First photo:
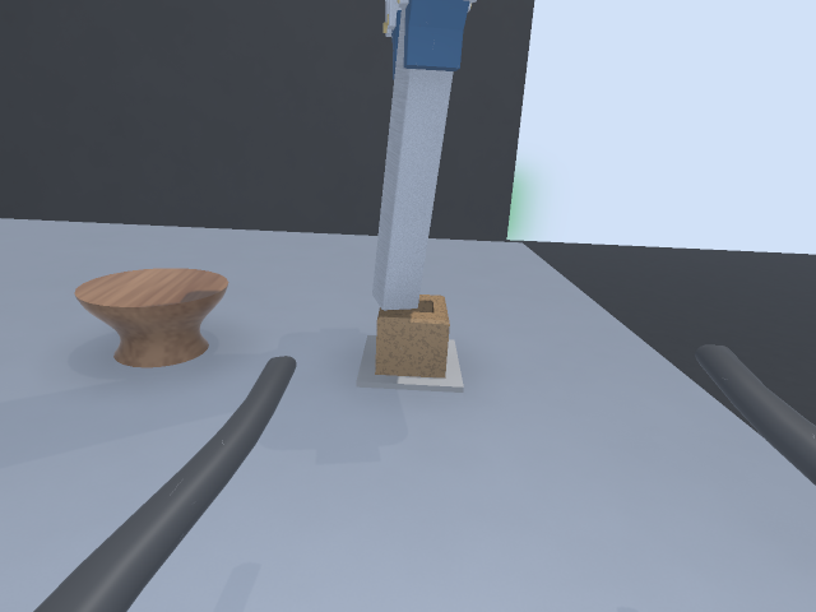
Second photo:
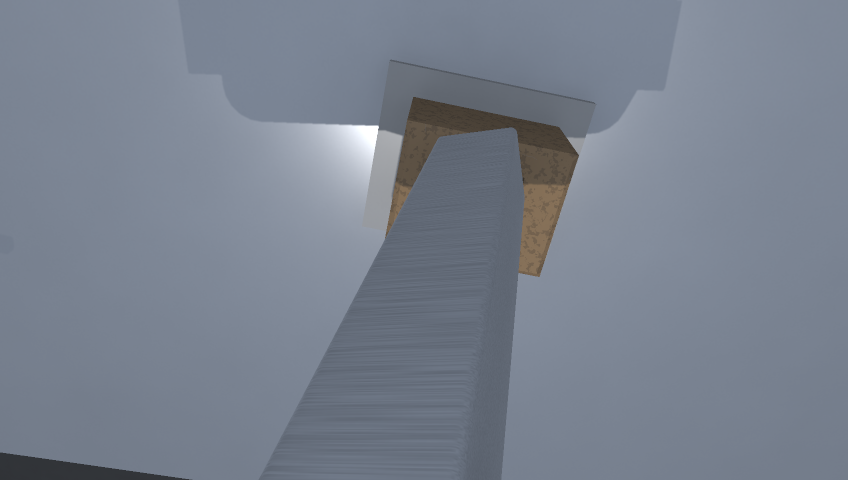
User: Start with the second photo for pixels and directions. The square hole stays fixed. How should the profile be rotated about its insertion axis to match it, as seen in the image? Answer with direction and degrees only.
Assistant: clockwise 21.6 degrees
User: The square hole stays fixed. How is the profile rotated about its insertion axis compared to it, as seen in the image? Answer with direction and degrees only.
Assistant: counterclockwise 21.6 degrees
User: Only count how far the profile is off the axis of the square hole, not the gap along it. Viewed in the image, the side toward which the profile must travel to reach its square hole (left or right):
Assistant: Left
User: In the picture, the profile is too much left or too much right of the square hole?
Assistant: Too much right
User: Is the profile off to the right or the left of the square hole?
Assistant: It's off to the right.
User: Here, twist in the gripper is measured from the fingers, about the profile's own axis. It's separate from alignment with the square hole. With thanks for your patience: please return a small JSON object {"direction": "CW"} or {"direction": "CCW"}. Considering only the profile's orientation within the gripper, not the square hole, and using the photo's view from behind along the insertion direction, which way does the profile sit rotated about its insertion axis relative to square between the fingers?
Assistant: {"direction": "CCW"}
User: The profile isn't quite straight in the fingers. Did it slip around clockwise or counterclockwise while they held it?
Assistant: It slipped around counterclockwise, 12.1 degrees.
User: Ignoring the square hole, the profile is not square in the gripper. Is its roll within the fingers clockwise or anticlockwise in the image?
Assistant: Anticlockwise
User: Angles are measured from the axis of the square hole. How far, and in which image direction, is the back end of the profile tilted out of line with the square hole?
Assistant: 8.7° to the left
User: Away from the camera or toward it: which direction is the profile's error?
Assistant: Toward the camera.
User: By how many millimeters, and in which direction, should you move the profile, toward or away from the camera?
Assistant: 11 mm away from the camera
